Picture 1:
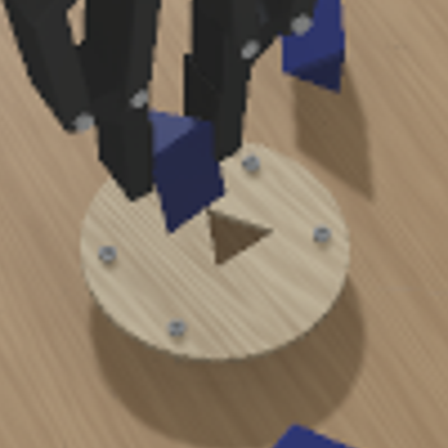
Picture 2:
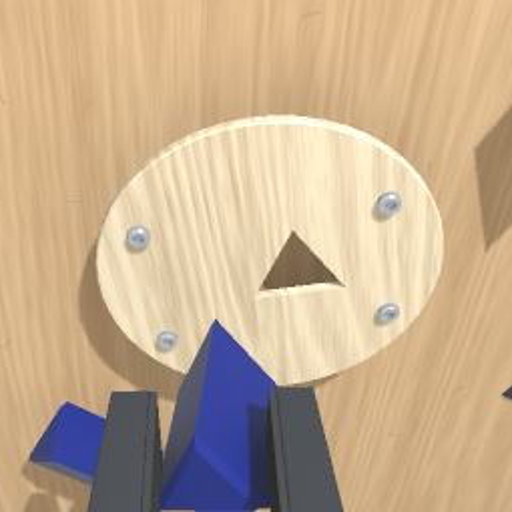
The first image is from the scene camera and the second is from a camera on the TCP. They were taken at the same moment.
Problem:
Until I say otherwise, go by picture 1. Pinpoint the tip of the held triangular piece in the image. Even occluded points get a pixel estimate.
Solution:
(184, 205)
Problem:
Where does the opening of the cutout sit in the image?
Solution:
(232, 235)
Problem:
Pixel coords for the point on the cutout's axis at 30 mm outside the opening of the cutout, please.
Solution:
(238, 168)
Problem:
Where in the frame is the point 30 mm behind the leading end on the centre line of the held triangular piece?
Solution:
(167, 130)
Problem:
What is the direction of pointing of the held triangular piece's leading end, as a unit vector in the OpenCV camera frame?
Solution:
[0.18, 0.49, 0.85]
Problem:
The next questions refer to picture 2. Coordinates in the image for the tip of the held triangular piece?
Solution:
(224, 361)
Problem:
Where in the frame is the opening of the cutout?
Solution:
(297, 273)
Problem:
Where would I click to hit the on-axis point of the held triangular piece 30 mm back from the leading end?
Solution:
(205, 486)
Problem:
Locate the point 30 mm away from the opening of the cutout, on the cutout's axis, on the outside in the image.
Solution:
(314, 378)
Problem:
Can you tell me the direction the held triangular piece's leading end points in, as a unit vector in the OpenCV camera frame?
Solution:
[0.10, -0.56, 0.82]
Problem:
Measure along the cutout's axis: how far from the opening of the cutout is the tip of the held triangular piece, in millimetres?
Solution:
24.9 mm
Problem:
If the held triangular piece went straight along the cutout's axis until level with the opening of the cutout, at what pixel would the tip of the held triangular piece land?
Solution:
(220, 276)
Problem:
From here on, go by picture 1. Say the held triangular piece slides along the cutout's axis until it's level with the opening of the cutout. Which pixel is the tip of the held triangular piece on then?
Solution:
(181, 260)
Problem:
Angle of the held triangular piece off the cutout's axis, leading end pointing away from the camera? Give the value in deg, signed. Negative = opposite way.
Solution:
-2
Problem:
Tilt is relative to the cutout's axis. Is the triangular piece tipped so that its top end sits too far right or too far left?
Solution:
left
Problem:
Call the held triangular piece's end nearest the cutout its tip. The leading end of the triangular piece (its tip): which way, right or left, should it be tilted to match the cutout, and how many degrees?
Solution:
Left, 10°
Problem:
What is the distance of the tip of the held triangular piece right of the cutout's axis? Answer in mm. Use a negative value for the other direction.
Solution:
-13.6
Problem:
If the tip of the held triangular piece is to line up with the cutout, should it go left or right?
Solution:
right
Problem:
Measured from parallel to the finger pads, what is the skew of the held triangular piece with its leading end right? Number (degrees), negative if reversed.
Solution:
7
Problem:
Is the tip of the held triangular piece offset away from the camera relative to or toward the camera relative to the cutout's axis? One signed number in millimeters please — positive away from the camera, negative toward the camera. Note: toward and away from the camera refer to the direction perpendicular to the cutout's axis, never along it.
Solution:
-9.6
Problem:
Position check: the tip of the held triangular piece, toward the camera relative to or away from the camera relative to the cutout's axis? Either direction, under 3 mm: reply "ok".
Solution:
toward
